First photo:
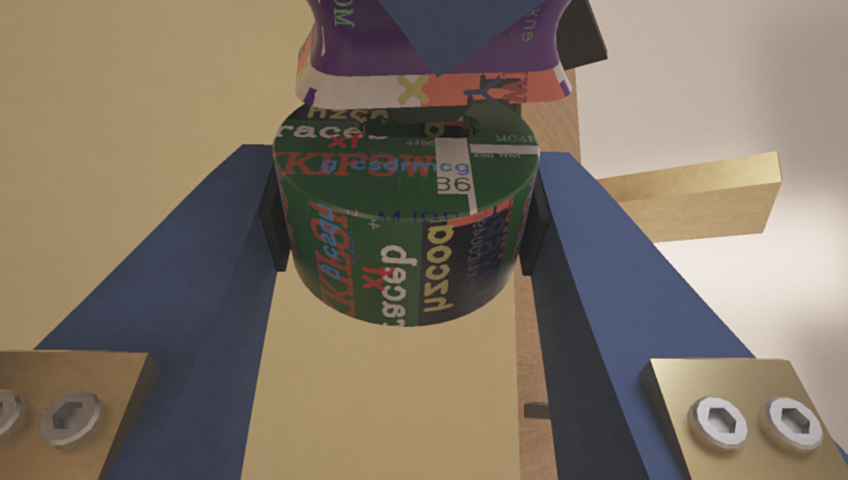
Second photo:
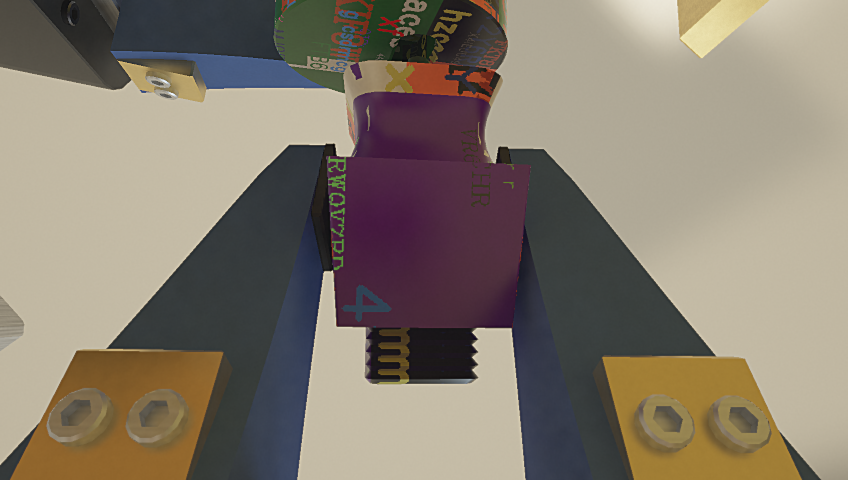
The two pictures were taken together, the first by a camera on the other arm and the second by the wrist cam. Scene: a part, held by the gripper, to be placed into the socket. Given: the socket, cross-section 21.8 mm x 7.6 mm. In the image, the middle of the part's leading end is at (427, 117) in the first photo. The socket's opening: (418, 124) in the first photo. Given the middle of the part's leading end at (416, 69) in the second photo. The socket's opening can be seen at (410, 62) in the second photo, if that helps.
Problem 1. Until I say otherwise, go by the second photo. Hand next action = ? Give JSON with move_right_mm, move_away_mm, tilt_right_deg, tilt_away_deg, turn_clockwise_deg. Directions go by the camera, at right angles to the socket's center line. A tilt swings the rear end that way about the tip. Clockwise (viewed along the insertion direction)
{"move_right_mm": -1.3, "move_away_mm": -2.0, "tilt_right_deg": 0, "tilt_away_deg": 0, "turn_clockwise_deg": 8}

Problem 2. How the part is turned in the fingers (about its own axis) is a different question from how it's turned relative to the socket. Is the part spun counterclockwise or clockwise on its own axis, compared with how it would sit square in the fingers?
clockwise
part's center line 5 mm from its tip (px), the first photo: (428, 92)
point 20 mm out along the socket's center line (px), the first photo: (422, 12)
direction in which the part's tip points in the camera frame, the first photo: [-0.04, 0.74, 0.67]
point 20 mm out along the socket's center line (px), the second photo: (408, 153)
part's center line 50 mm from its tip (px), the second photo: (412, 300)
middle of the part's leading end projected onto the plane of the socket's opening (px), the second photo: (416, 67)
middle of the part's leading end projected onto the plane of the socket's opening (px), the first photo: (427, 120)

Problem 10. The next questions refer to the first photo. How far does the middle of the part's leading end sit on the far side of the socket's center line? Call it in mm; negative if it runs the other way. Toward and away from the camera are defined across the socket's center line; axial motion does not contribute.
1.8

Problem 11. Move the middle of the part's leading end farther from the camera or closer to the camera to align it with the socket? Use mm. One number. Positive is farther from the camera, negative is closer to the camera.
-1.8
